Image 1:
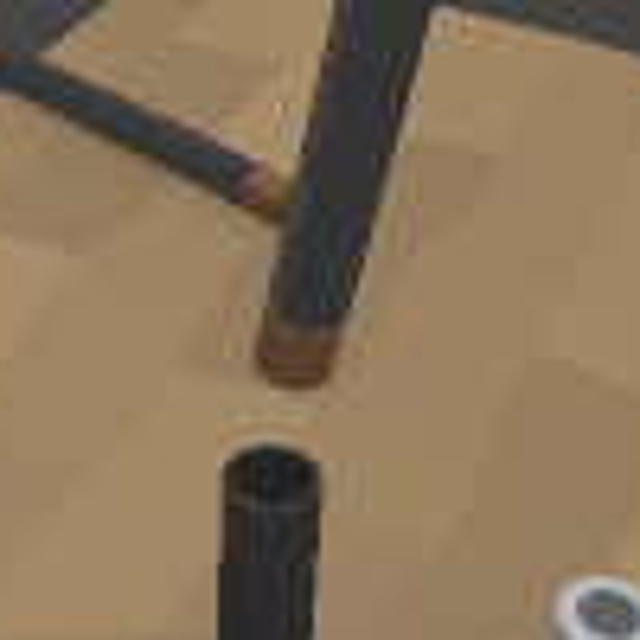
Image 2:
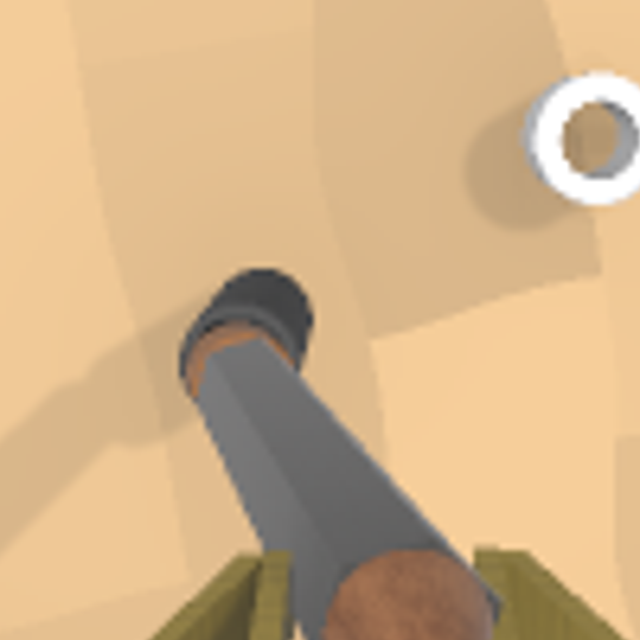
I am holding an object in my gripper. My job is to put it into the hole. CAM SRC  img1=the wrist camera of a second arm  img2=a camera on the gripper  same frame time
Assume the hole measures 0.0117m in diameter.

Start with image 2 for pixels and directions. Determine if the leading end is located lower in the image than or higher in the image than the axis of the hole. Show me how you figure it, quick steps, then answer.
Leading end at x=236, y=372, hole at x=239, y=364
Gap along the axis ≈ 18.1 mm
Pushed straight in, it lands at x=248, y=348
Its miss has a component of 16.4 px up in the image
Scale that way ≈ 8.39 px/mm
Offset = 16.4 / 8.39 = 2.0 mm
Answer: higher

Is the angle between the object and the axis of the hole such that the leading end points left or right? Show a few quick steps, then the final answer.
Leading end at x=236, y=372
50 mm back along its center line: x=296, y=462
If it were straight, that would be at x=187, y=471
The difference has a component of 108.5 px right
At about 12.49 px/mm, that's 108.5 / 12.49 = 8.7 mm
Its back end leans asin(8.7 / 50) = 10° that way, so its leading end points left
Answer: left

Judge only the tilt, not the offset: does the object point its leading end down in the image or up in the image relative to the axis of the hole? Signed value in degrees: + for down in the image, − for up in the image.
+1
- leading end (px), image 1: x=291, y=368
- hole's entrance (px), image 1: x=272, y=476
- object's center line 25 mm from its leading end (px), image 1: x=329, y=221
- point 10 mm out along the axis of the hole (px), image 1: x=274, y=420
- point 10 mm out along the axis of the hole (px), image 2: x=232, y=378
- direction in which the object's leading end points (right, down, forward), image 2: [-0.18, -0.19, 0.97]
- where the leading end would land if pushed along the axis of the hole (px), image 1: x=286, y=471
